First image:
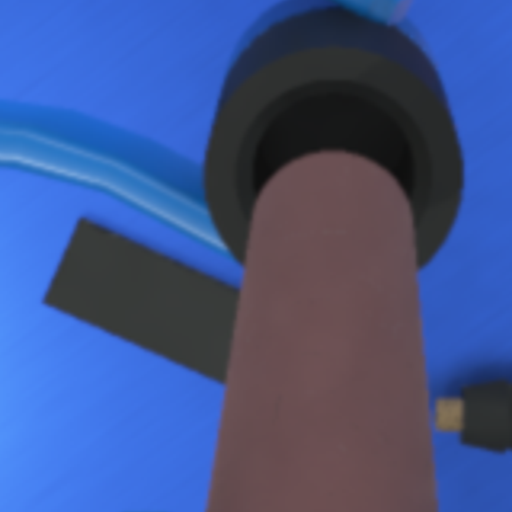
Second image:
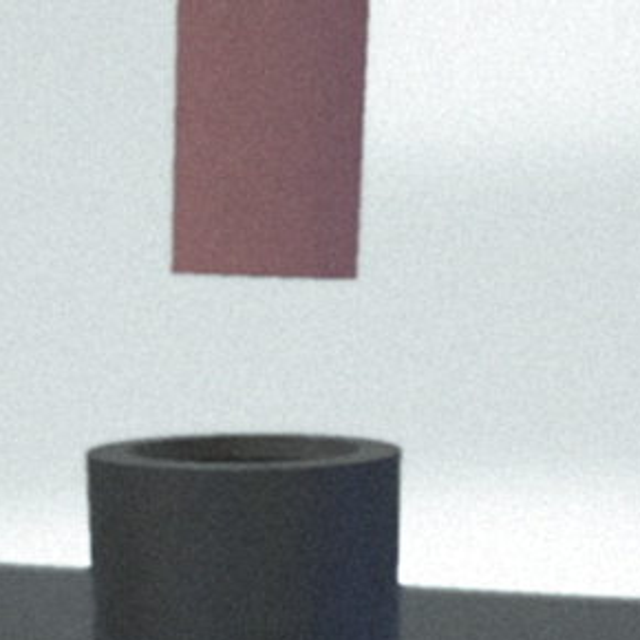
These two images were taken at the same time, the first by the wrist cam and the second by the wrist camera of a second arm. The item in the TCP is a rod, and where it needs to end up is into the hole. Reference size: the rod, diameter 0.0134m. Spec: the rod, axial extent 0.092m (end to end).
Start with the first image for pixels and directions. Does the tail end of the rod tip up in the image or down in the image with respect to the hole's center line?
down
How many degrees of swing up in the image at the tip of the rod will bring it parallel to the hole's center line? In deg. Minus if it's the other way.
-3
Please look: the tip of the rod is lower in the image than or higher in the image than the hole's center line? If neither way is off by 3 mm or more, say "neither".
neither
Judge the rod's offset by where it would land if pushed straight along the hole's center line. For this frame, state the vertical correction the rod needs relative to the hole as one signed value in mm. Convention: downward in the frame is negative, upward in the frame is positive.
+1.7 mm
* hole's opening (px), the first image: (333, 177)
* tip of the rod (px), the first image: (332, 230)
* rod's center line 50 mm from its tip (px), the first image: (324, 468)
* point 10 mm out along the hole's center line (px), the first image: (334, 204)
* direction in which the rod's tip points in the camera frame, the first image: [0.02, -0.37, 0.93]
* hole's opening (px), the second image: (243, 448)
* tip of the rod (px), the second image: (264, 277)
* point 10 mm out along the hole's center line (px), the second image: (241, 308)
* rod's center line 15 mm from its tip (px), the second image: (271, 56)
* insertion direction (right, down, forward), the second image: [0.01, 0.98, 0.21]
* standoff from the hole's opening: 12.2 mm
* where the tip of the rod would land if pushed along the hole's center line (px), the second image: (265, 447)
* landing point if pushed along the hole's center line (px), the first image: (332, 196)
